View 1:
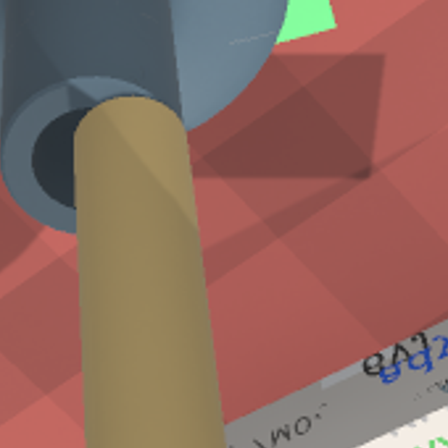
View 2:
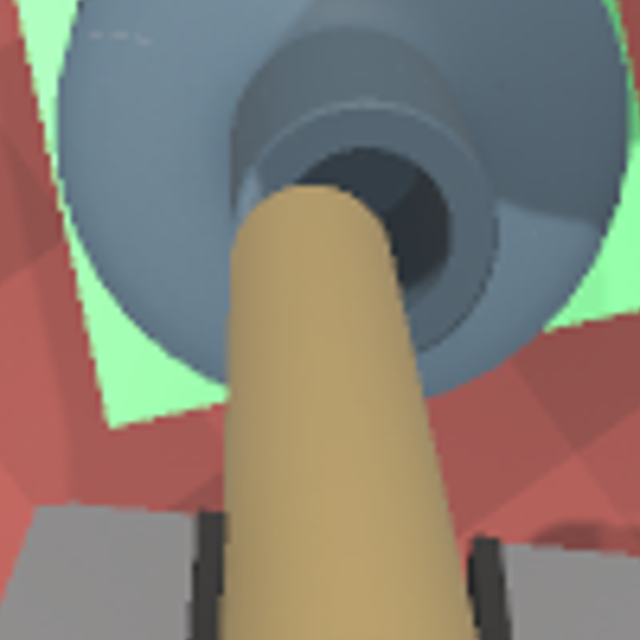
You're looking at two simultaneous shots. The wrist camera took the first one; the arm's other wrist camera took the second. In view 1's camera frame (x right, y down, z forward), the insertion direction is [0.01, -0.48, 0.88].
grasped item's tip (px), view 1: (130, 144)
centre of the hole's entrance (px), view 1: (92, 160)
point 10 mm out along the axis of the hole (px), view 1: (94, 216)
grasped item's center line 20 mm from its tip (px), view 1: (140, 269)
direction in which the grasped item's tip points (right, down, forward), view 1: [0.00, -0.51, 0.86]
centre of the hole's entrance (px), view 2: (365, 234)
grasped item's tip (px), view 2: (311, 265)
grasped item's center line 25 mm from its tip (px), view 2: (319, 349)
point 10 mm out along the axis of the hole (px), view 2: (373, 269)
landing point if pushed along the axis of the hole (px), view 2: (310, 263)
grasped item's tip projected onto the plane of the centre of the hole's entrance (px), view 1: (129, 140)
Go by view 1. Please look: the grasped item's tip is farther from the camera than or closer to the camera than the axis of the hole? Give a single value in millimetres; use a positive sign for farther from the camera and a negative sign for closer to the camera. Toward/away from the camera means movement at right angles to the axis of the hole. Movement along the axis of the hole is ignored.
-2.0
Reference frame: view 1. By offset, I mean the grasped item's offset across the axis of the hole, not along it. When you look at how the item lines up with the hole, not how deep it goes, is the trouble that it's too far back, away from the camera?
No
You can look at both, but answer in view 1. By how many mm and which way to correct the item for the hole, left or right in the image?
3.6 mm left
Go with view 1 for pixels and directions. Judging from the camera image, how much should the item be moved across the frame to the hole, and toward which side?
3.6 mm toward the left
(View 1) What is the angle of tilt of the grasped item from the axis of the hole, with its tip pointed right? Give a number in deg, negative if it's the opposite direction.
-1
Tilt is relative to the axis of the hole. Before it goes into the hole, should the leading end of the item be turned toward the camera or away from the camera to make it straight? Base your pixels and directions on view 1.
away
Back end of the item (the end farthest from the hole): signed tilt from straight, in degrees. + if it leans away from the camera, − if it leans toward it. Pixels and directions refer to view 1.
2°
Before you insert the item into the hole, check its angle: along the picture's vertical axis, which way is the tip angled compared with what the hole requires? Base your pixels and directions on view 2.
Down
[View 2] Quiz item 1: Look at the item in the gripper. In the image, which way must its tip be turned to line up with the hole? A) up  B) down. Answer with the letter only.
A
